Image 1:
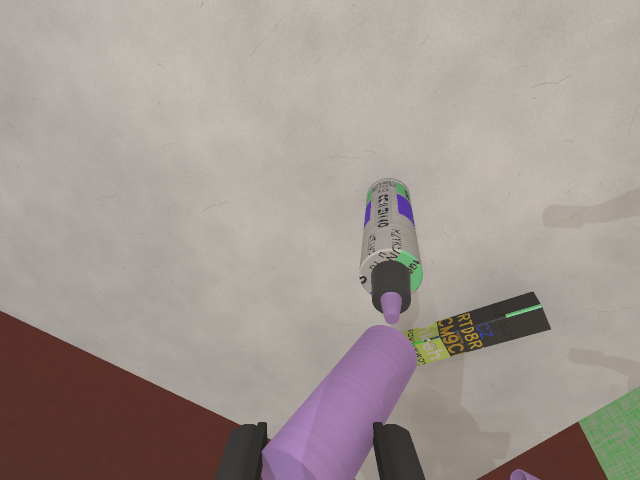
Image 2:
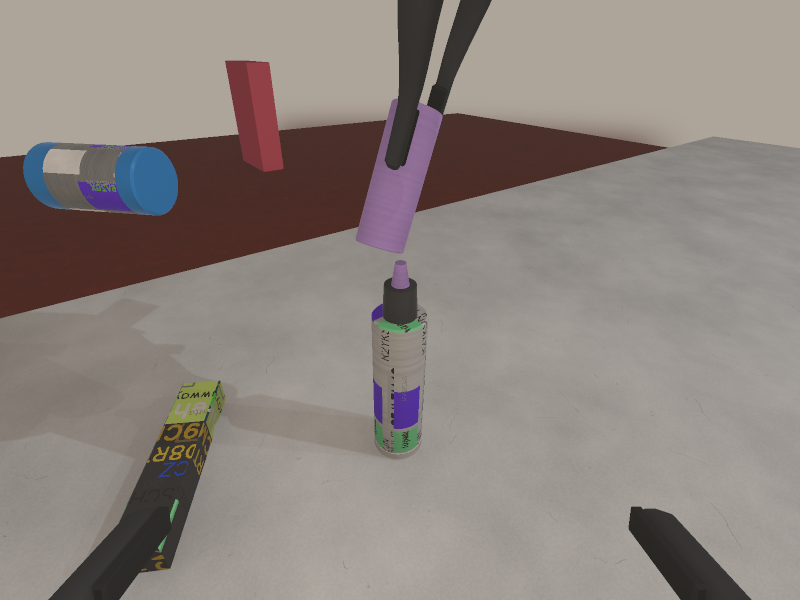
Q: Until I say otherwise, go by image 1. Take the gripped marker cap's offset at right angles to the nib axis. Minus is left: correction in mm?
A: 1 mm
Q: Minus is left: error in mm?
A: -1 mm
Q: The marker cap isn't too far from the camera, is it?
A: Yes, it is.
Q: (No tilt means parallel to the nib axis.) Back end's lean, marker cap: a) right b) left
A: b
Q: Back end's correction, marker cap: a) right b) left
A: a
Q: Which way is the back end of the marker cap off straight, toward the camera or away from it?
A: Toward the camera, by 9.7°.
